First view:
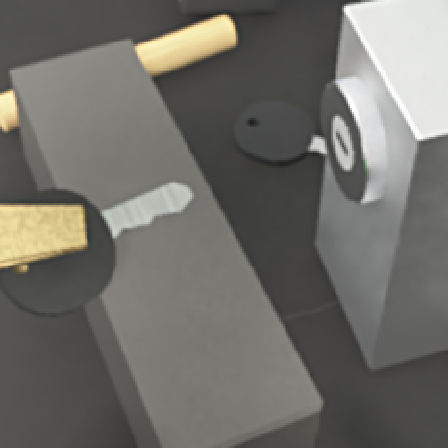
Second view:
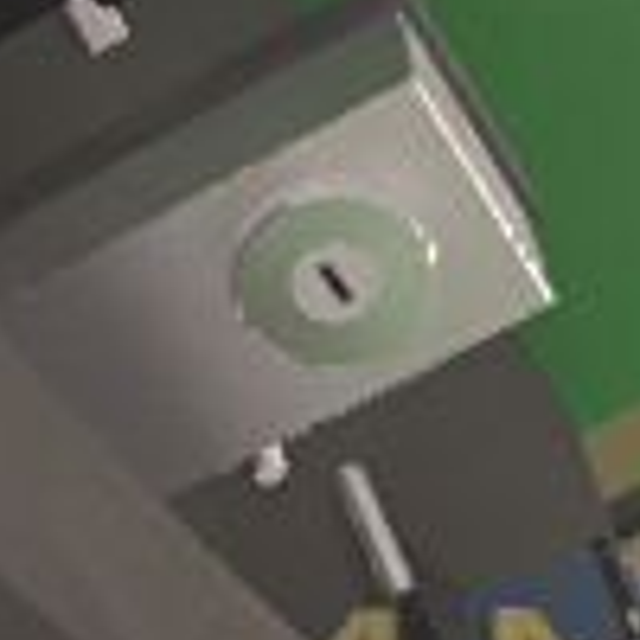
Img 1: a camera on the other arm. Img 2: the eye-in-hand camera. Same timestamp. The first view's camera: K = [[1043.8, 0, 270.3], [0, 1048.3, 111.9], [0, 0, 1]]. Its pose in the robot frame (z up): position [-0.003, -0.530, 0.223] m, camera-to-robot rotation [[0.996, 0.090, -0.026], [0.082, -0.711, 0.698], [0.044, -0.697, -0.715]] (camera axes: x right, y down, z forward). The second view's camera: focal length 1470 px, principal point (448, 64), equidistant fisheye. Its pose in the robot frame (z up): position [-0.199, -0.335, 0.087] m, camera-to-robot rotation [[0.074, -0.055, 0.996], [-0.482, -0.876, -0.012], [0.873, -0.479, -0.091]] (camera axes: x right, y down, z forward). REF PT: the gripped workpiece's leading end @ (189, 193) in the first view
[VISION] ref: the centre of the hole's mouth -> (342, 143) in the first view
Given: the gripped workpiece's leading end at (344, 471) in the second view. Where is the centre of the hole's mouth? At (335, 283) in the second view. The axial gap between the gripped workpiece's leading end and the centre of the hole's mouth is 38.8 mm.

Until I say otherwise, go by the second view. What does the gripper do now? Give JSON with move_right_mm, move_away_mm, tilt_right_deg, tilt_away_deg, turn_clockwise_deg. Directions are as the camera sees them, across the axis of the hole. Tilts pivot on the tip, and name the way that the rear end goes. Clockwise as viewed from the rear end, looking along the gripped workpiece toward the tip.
{"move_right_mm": 1.3, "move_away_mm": -3.7, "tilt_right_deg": -14, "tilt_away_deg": -14, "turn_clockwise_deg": -29}
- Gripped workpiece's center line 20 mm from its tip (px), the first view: (114, 225)
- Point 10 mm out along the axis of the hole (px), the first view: (303, 151)
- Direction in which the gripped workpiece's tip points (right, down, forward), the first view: [0.79, -0.31, 0.52]
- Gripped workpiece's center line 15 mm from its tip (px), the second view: (385, 563)
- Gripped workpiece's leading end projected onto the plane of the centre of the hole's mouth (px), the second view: (329, 305)
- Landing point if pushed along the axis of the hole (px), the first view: (345, 158)
